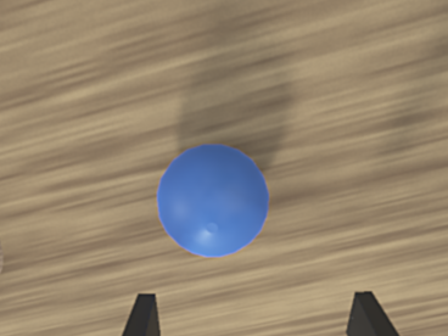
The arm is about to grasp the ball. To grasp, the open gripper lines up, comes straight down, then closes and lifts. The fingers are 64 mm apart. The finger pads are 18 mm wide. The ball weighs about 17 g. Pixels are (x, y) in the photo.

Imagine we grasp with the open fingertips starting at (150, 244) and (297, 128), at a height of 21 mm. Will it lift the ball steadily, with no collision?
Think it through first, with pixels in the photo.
Way in: clear.
The fingers overlap it by 17 mm from their tips.
Width at the pads: 37 mm
Once gripped, the pads press on it about 10° from head-on.
Weight: about 17 g
Center of mass: (213, 201), 3 mm horizontally from the middle of where it's gripped
The pads can hold that.
Answer: Yes
